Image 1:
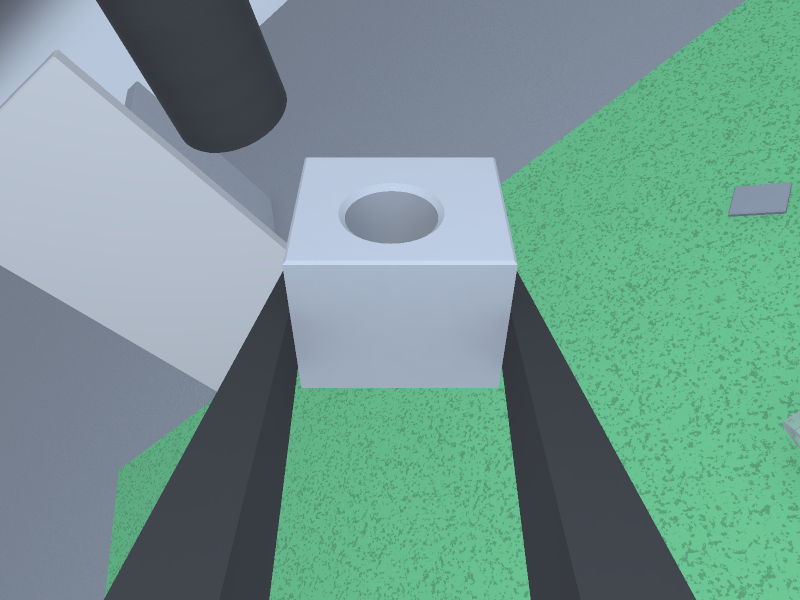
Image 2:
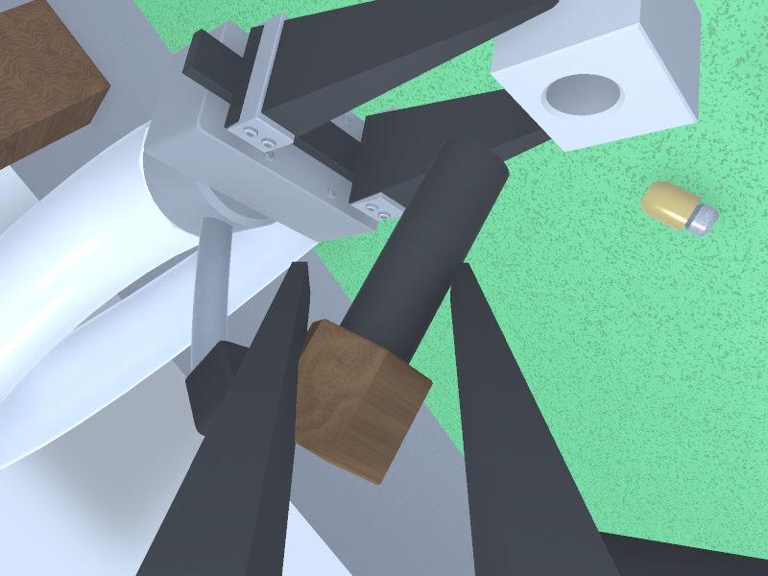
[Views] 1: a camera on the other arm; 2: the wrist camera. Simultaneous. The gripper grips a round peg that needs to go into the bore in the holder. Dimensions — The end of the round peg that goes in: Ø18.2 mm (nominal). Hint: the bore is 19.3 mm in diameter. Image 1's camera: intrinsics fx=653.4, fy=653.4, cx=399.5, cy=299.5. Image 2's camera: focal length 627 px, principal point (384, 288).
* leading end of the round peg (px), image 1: (232, 110)
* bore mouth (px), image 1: (391, 211)
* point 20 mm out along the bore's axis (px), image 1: (390, 121)
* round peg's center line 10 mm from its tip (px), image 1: (206, 59)
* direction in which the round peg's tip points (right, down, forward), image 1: [0.17, 0.51, 0.84]
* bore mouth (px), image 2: (582, 99)
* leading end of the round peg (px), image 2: (475, 160)
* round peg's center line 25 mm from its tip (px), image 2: (427, 247)
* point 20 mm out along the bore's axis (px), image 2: (576, 164)
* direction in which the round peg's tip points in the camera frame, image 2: [0.48, -0.86, 0.20]
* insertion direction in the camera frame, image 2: [0.17, -0.94, 0.28]
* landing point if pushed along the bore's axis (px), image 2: (489, 61)
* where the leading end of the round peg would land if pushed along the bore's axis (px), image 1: (258, 253)
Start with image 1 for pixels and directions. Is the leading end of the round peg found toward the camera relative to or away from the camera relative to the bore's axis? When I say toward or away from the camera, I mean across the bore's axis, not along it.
toward
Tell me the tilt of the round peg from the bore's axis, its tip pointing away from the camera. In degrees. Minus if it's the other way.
15
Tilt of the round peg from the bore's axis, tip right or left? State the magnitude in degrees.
right, 12°
